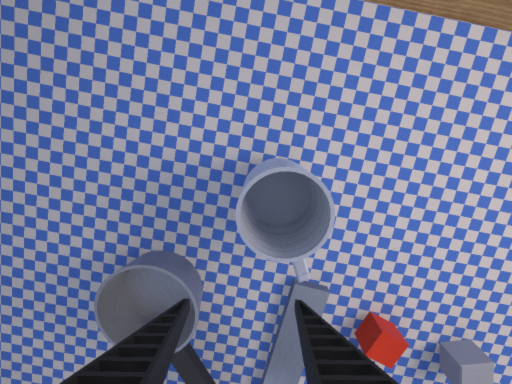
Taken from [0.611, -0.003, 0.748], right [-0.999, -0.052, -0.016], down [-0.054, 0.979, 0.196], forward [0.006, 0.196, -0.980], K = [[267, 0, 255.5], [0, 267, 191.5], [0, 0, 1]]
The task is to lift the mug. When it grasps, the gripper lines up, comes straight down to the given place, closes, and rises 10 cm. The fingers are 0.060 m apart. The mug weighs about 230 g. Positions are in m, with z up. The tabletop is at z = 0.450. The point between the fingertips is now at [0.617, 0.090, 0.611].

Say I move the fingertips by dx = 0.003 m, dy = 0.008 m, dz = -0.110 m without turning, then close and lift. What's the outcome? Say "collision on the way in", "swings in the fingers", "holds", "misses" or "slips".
collision on the way in
